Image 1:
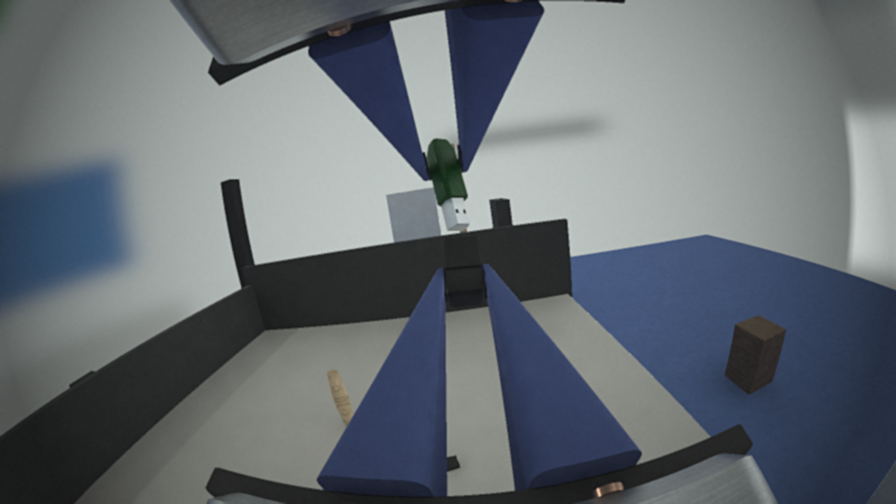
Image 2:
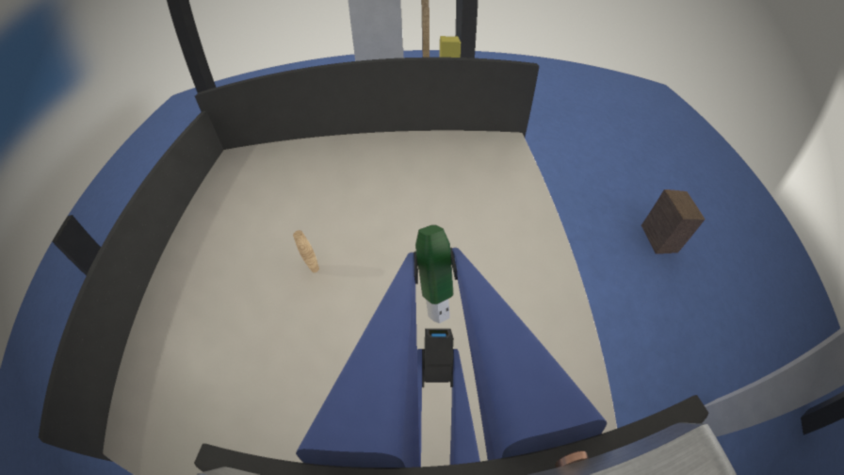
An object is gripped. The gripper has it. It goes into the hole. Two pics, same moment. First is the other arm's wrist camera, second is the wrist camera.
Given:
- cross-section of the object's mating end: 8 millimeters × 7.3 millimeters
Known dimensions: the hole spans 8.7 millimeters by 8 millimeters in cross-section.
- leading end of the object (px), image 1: (459, 227)
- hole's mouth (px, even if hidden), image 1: (461, 246)
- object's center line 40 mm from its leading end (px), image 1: (439, 147)
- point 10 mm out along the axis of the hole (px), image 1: (459, 226)
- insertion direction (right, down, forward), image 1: [0.05, 0.83, -0.56]
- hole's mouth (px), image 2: (438, 333)
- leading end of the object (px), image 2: (440, 317)
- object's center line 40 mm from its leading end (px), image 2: (431, 235)
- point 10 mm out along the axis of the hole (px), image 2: (439, 313)
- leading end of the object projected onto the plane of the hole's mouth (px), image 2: (439, 334)
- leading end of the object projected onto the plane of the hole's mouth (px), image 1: (461, 244)

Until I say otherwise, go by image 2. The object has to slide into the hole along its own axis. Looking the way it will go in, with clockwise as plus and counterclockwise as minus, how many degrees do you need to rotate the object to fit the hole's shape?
+30°

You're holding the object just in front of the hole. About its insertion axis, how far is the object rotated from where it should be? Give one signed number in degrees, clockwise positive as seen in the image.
-30°

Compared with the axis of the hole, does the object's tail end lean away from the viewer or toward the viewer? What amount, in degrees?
toward, 20°

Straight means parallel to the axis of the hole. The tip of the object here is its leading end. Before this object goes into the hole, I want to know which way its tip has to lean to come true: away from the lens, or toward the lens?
Toward the lens

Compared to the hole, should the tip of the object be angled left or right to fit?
Left.

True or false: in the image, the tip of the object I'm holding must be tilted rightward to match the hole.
False

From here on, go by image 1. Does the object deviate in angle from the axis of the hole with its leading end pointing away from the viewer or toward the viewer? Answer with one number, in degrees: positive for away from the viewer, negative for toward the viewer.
19

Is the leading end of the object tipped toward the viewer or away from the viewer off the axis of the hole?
away
